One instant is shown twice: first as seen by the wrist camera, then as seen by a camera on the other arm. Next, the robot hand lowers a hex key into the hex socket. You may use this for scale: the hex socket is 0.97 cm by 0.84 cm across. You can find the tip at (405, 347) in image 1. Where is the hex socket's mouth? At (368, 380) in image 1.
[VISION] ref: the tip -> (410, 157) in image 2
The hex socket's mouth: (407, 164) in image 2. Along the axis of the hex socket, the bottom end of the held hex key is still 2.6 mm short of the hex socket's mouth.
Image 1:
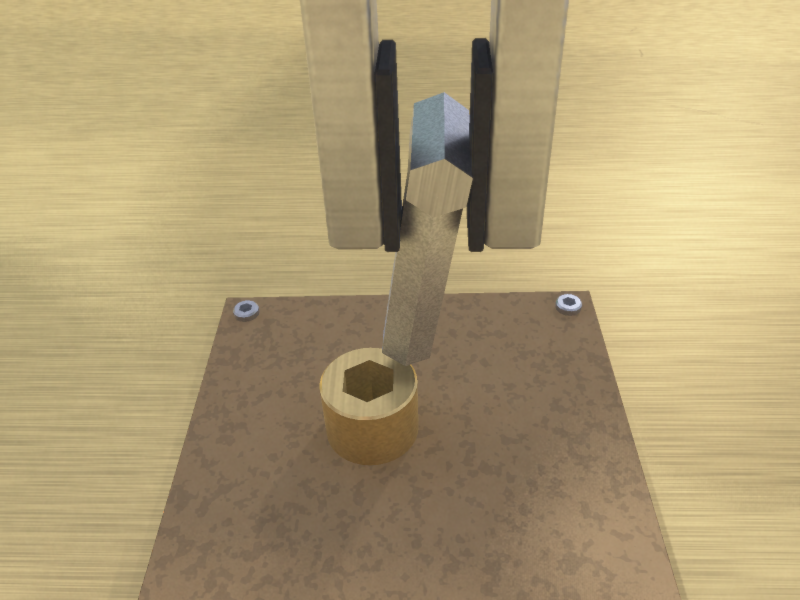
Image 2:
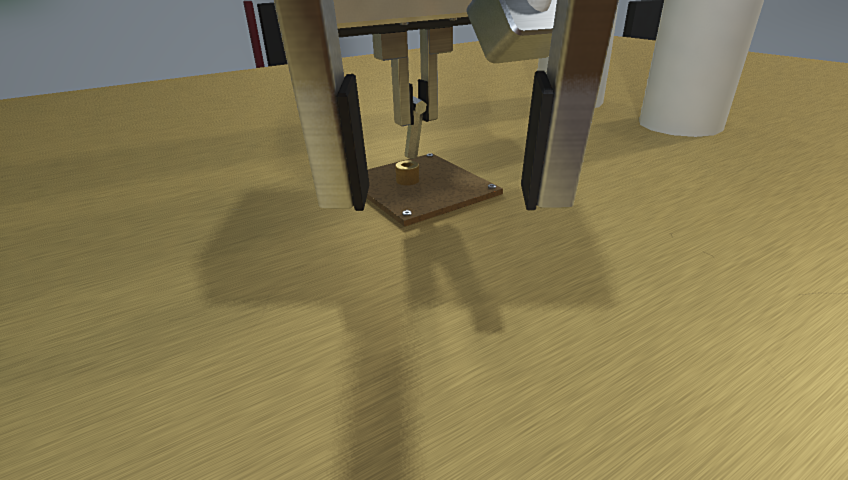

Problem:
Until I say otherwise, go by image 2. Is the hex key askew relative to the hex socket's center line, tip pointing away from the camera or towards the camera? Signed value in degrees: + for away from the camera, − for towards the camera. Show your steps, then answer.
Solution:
If it were straight, the hex key would be seen about 70° from end-on
It's seen about 71° from end-on
Its back end leans 71 - 70 = 1° away from the camera, so its tip points towards the camera
Answer: -1
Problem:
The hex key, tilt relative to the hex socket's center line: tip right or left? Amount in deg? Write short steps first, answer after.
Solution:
Tip at (410, 157)
30 mm back along its center line: (416, 115)
If it were straight, that would be at (409, 115)
The difference has a component of 7.0 px right
At about 1.46 px/mm, that's 7.0 / 1.46 = 4.8 mm
Its back end leans asin(4.8 / 30) = 9° that way, so its tip points left
Answer: 9° left
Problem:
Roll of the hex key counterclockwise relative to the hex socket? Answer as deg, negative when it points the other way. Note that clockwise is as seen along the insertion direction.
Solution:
-2
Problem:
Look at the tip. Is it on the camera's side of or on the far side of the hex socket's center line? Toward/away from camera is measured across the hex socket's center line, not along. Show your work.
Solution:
Image 2: tip at (410, 157), hex socket at (407, 164)
Image 1: tip at (405, 347), hex socket at (368, 380)
Let g be the gap along the axis, d the offset away from image 2's camera, and s the offset to the right in image 2
s ≈ 2.9 mm
In image 2 it looks 5.2 mm out along the axis: 0.93 g + 0.36 d = 5.2
In image 1 it looks 6.9 mm across the axis (right is positive): 0.6 d + 0.8 s = 6.9
Solving: g = 2.6 mm, d = 7.6 mm
Answer: far side
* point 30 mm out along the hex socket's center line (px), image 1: (355, 235)
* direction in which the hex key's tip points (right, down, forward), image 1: [-0.12, 0.71, 0.69]
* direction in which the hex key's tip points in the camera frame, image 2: [-0.13, 0.87, 0.48]
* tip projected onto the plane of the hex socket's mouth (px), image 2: (410, 160)
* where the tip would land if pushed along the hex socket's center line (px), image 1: (406, 358)
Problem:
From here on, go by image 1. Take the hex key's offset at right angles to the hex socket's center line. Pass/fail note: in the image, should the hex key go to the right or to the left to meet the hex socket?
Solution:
To the left
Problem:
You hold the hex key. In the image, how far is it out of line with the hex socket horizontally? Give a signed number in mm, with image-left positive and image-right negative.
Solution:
-6.7 mm
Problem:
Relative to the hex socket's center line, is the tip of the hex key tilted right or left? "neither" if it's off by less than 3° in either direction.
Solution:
left
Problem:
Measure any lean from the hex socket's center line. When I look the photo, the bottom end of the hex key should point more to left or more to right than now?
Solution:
right
